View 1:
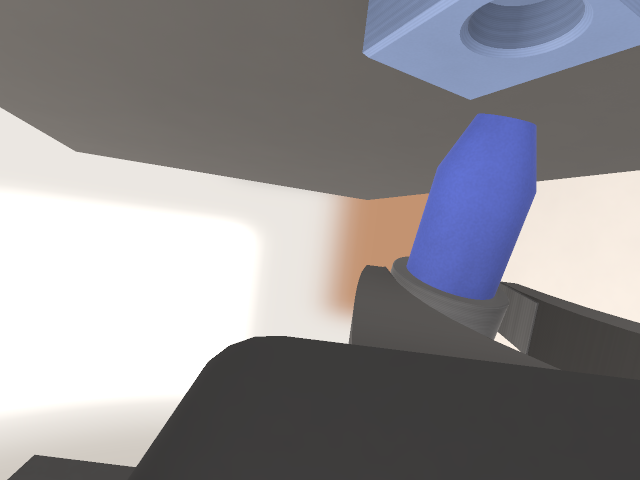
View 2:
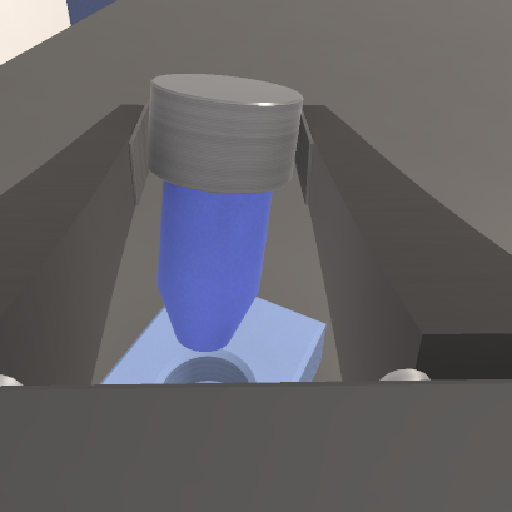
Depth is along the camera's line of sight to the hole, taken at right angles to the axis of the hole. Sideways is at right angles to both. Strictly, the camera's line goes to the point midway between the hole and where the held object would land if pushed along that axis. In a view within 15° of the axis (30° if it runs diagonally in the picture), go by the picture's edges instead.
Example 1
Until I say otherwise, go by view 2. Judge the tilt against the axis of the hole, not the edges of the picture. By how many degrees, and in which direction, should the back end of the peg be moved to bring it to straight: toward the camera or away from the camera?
16°, toward the camera
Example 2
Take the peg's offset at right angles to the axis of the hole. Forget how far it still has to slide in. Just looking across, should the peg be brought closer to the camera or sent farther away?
closer
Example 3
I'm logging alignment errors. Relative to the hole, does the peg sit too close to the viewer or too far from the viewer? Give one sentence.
It sits too far from the viewer.
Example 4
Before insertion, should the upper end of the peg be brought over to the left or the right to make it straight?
left
